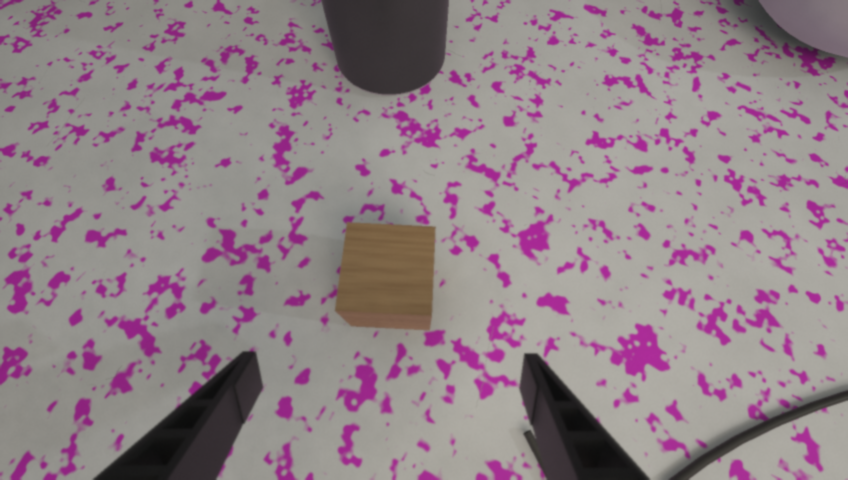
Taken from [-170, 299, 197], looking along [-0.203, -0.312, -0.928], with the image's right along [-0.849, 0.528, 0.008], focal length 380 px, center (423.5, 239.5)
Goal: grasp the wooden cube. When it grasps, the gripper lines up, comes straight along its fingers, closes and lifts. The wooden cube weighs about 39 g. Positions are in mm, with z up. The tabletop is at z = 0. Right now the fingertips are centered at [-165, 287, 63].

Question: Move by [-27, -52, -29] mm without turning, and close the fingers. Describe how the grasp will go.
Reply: It's held firmly, and lifts cleanly.

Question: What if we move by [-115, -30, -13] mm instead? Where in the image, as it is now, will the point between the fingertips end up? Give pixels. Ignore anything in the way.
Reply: [581, 170]
